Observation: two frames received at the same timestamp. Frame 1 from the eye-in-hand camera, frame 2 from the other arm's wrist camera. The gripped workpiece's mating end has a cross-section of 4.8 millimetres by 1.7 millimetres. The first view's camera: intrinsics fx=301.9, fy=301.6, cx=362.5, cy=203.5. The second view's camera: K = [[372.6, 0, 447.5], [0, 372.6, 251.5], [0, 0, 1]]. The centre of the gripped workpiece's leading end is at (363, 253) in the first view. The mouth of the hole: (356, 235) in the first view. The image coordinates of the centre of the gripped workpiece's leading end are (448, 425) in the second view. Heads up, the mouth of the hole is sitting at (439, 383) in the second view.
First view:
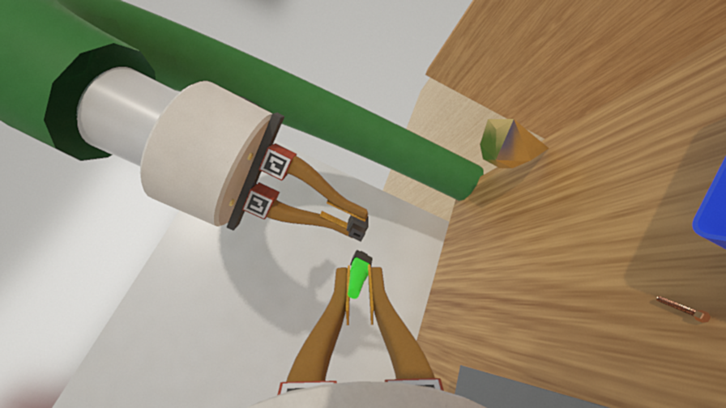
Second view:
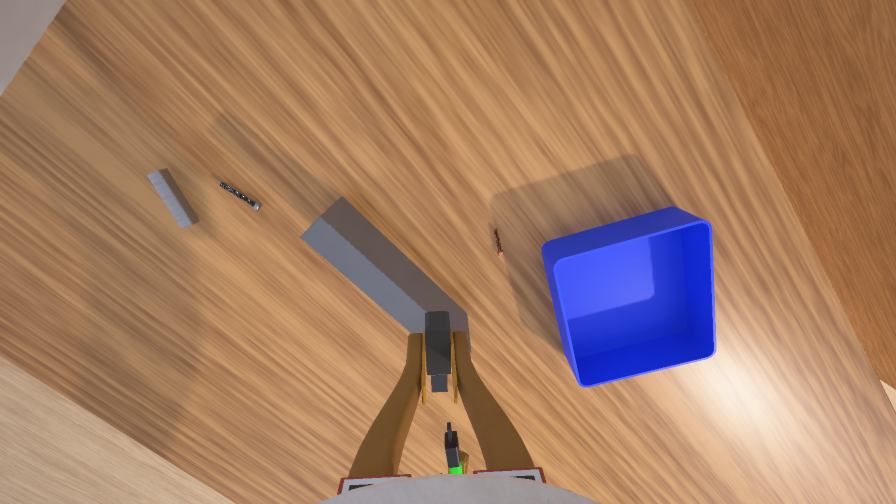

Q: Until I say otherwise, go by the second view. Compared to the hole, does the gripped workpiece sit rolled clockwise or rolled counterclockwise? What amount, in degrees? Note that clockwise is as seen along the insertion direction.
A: Hard to tell from this view: somewhere between 15° clockwise and 14° counterclockwise. I'd look again from closer, or from another side.
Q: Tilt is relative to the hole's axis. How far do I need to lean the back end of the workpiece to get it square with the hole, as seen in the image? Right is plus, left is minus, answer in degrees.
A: -7°
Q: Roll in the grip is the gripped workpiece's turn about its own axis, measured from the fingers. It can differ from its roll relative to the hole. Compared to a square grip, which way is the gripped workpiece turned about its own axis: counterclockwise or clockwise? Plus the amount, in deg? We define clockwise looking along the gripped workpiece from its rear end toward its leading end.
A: Can't tell exactly from this view: somewhere between 38° clockwise and 8° clockwise. A closer look or another angle would help.
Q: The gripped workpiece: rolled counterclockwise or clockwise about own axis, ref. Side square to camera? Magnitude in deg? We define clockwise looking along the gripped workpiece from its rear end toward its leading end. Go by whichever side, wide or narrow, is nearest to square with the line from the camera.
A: Hard to tell from this view: somewhere between 15° clockwise and 15° counterclockwise. I'd look again from closer, or from another side.
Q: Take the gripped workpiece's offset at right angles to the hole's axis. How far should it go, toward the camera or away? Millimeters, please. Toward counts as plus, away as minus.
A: +3.7 mm
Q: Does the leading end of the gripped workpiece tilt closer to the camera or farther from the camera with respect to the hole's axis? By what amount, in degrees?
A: 8° farther
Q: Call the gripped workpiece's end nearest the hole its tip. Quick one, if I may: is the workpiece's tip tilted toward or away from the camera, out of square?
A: Away
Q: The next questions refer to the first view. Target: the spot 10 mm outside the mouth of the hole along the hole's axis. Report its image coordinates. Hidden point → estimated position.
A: (356, 241)
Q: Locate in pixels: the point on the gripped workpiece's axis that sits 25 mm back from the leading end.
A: (359, 269)
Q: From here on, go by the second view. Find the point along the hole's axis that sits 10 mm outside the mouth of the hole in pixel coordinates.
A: (440, 402)
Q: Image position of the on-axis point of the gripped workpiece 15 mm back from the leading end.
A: (453, 452)
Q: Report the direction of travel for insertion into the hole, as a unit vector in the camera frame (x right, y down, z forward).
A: [-0.02, -0.93, -0.38]
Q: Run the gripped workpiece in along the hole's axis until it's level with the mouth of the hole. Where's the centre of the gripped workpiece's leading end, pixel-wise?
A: (447, 377)
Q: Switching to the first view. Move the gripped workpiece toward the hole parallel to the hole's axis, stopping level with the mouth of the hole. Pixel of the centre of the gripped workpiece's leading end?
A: (364, 233)
